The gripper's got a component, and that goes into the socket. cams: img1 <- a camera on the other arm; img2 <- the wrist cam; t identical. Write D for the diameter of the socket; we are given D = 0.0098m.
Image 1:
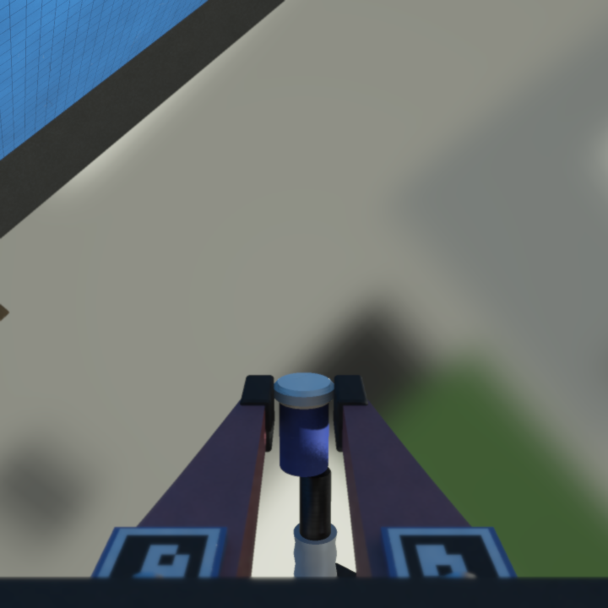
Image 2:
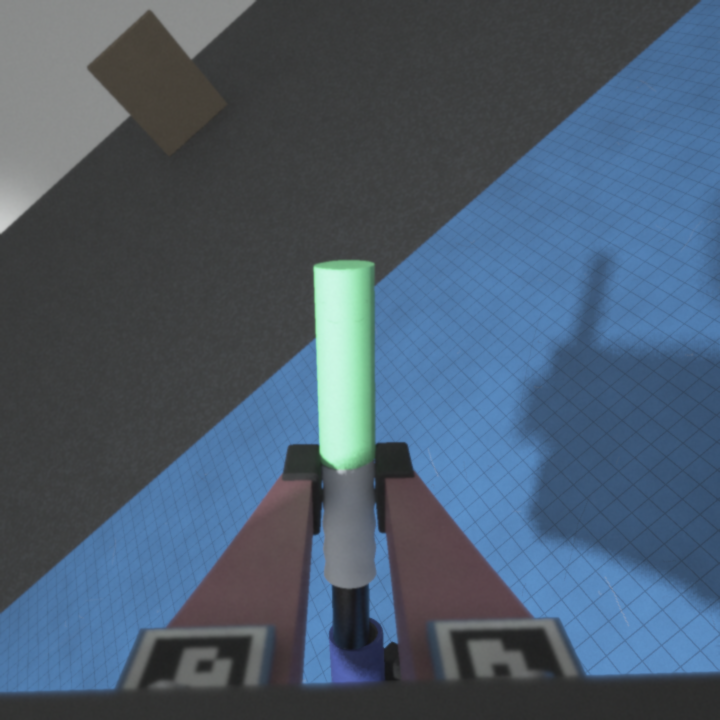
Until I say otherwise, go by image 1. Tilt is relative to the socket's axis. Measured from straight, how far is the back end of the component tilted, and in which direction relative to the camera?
2.1°, toward the camera
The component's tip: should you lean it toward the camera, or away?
toward
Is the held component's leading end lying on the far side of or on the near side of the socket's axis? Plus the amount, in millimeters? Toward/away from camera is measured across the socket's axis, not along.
Near side, 1.1 mm
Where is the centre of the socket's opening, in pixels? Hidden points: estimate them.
(304, 464)
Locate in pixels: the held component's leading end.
(315, 470)
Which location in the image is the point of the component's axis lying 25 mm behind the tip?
(315, 553)
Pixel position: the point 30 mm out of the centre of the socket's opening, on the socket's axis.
(304, 560)
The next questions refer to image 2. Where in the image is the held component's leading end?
(351, 637)
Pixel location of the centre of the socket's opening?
(355, 632)
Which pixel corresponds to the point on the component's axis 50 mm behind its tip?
(347, 445)
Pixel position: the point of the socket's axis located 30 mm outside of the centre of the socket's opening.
(350, 522)
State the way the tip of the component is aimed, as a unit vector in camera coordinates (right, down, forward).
[0.01, 0.96, 0.29]
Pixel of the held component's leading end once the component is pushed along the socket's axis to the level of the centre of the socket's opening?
(351, 641)
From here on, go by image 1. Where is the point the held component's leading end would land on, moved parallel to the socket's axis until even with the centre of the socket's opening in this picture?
(315, 466)
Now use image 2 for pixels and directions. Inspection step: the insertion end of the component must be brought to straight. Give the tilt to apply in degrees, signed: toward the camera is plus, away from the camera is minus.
1.5°
